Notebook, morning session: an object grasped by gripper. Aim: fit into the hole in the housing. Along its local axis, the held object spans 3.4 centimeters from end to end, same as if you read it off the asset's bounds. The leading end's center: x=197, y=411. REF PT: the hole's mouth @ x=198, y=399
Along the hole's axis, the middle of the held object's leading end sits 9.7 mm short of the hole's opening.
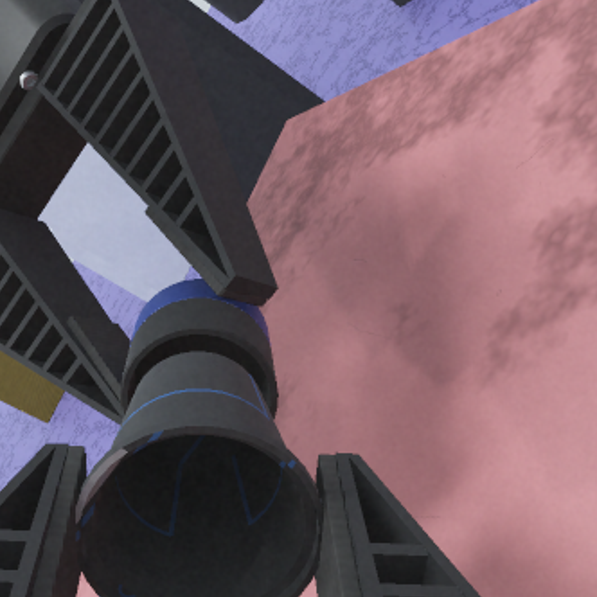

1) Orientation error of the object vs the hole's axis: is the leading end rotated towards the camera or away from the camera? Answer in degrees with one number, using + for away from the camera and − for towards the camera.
0
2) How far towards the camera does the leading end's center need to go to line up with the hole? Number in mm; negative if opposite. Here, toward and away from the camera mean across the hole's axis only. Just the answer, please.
-3
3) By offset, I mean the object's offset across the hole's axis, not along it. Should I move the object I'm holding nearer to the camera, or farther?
I should move it farther.
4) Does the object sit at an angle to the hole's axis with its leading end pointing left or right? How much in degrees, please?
Left, 1 degree
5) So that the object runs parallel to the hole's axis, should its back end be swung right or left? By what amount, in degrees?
Left, 1 degree
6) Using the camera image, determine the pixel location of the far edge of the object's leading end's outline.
x=195, y=467
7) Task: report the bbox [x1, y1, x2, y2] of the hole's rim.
[127, 334, 270, 461]
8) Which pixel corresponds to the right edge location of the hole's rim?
x=270, y=402
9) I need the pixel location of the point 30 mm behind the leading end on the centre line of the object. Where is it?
x=199, y=517
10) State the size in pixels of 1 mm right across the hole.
5.3
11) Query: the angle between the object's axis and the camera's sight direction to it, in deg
30 degrees
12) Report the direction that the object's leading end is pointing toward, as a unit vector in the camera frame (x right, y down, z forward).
[0.00, -0.33, 0.94]
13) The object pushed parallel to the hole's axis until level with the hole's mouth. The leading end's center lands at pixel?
x=198, y=385
